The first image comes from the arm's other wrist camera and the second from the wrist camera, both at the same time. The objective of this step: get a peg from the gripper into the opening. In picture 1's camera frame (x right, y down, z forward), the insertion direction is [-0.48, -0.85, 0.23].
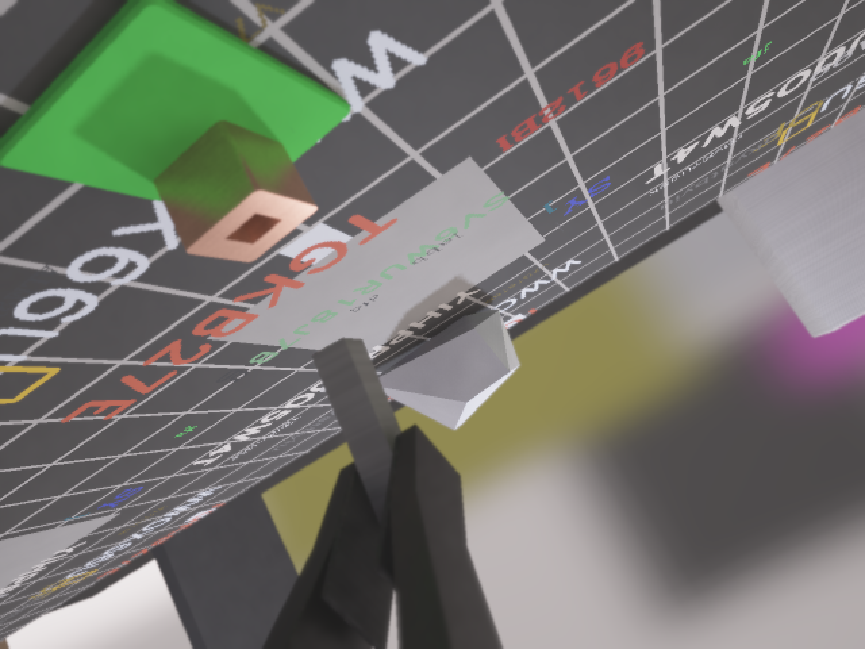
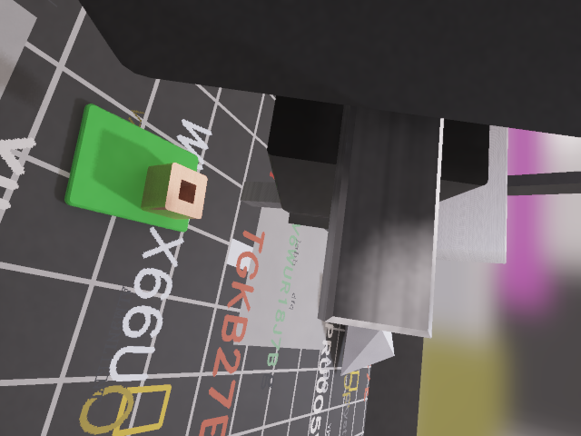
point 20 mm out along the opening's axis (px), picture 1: (292, 303)
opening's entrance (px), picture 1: (254, 229)
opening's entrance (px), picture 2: (187, 191)
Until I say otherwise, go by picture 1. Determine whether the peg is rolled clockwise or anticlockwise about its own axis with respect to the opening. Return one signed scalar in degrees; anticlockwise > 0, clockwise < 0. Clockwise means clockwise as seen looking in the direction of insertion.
-4
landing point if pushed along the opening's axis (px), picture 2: (200, 196)
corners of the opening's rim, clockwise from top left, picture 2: (181, 179), (196, 185), (193, 204), (178, 198)
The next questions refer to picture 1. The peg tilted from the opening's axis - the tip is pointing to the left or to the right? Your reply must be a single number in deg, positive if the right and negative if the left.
5
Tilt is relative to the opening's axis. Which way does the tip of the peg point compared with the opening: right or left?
Right
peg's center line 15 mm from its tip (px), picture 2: (273, 195)
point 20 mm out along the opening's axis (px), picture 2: (217, 189)
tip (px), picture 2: (247, 194)
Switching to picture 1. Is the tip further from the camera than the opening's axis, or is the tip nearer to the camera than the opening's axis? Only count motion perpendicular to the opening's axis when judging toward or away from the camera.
further
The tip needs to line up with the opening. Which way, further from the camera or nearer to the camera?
nearer
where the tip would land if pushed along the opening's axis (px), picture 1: (278, 234)
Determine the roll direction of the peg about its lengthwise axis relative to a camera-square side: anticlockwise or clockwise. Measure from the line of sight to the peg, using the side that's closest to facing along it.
anticlockwise
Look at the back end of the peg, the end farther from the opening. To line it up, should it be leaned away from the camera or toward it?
Toward it
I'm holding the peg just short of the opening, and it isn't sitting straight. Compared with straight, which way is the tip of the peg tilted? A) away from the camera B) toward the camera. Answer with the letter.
B
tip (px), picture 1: (336, 346)
